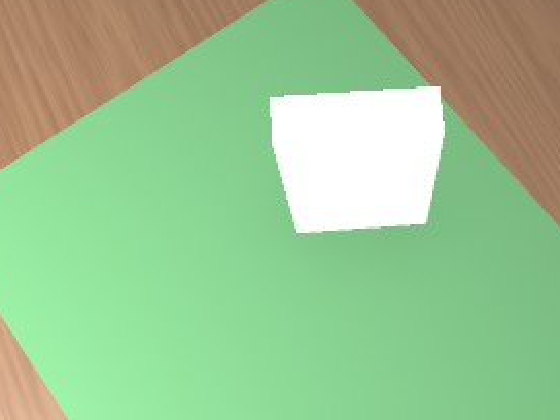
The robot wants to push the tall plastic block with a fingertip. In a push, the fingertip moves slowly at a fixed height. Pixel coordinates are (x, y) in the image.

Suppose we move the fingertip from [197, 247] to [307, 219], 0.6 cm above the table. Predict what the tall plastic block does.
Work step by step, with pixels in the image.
In the image, it goes mostly right.
The center of mass is at [359, 169]. Projected to the push's height, it's at [360, 205].
The push's line passes through the center of mass.
Pushing right, through the center of mass, slides it with almost no turn.
Answer: It slides along with almost no turn.
